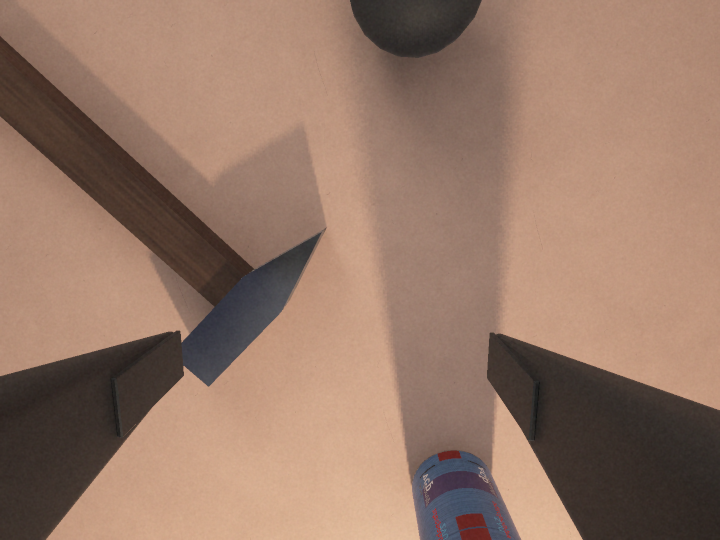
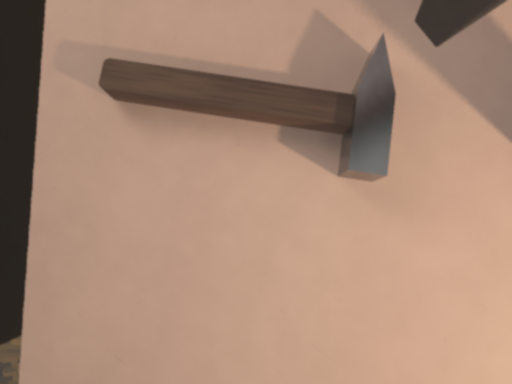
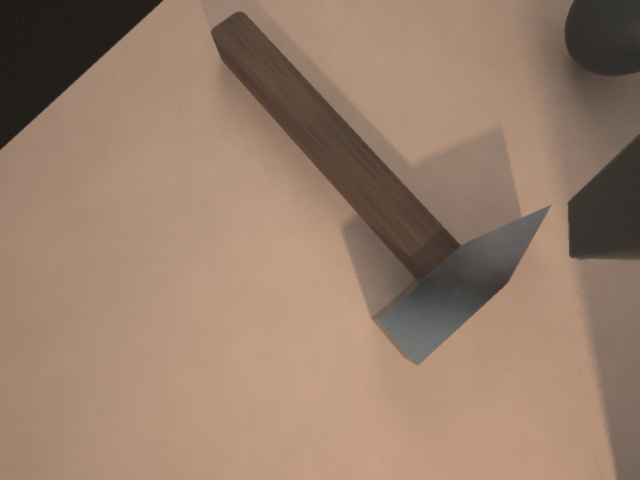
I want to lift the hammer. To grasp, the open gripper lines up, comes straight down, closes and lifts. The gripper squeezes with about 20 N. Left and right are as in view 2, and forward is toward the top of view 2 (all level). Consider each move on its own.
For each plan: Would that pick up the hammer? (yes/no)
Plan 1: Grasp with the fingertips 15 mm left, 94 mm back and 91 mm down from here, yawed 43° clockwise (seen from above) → no
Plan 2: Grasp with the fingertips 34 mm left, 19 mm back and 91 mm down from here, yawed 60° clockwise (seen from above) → yes
